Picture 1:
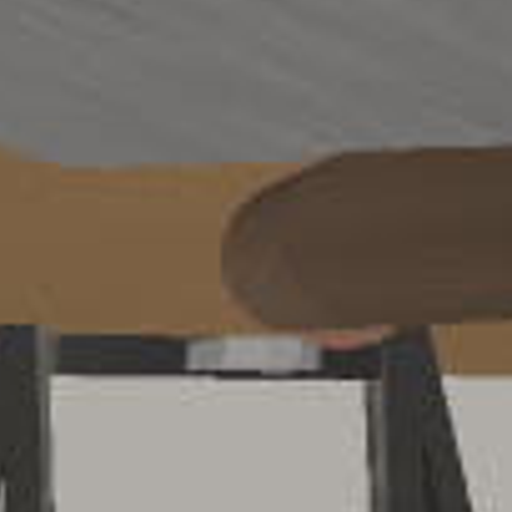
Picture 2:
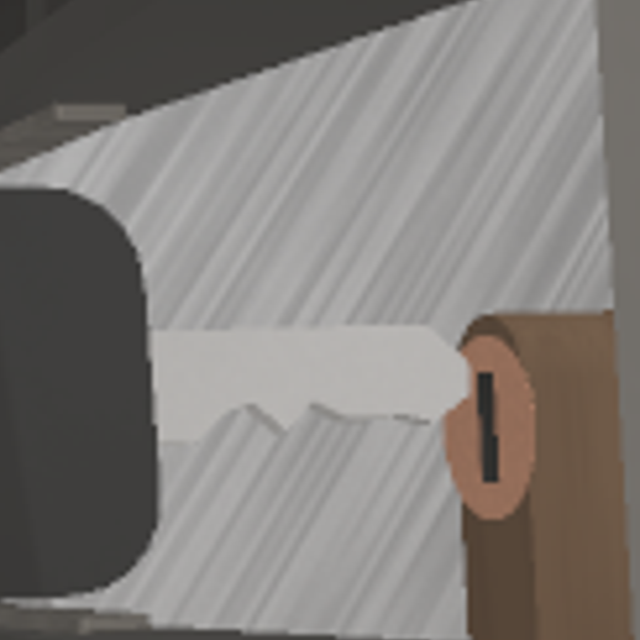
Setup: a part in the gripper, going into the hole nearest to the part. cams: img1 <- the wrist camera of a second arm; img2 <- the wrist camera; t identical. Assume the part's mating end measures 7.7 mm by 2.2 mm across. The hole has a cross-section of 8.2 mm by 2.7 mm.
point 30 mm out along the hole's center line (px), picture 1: (271, 269)
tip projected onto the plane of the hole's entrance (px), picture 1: (297, 352)
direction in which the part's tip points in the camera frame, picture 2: [0.96, -0.03, 0.28]
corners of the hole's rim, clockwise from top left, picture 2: (476, 373), (493, 371), (500, 482), (482, 483)
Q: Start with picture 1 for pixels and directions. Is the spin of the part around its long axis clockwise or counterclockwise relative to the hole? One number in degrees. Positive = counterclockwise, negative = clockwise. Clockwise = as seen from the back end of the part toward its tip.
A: 4
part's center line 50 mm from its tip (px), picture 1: (193, 360)
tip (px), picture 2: (461, 379)
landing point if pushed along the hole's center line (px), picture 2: (533, 377)
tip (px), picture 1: (284, 353)
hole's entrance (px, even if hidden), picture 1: (340, 250)
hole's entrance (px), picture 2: (488, 427)
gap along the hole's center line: 5.7 mm
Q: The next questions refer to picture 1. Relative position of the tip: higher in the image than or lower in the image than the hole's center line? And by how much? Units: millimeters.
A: lower, 7.1 mm
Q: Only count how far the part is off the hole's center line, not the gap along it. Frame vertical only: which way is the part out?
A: Toward the bottom
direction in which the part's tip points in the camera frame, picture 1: [0.29, -0.10, -0.95]
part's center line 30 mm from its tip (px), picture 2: (63, 391)
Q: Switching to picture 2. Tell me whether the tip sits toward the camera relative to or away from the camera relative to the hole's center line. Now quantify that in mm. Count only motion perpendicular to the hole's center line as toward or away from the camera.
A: toward, 6.8 mm
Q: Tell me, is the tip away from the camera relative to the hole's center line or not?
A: no
